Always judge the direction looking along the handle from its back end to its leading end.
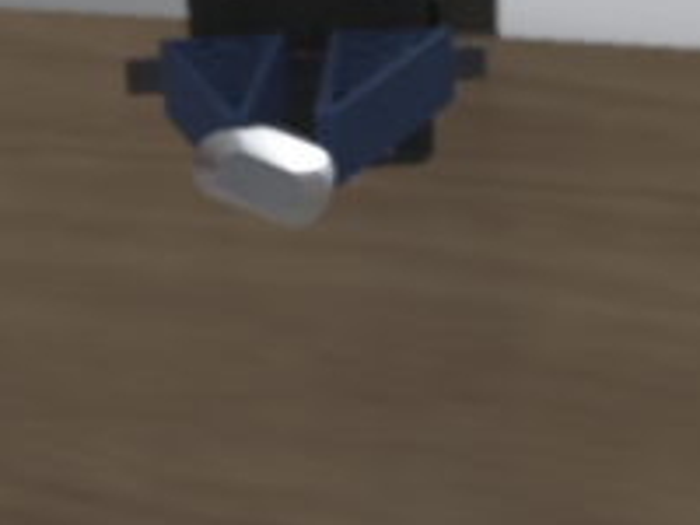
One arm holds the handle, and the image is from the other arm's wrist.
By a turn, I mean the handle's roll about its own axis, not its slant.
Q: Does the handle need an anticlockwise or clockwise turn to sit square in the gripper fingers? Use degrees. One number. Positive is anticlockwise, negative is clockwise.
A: -26.4
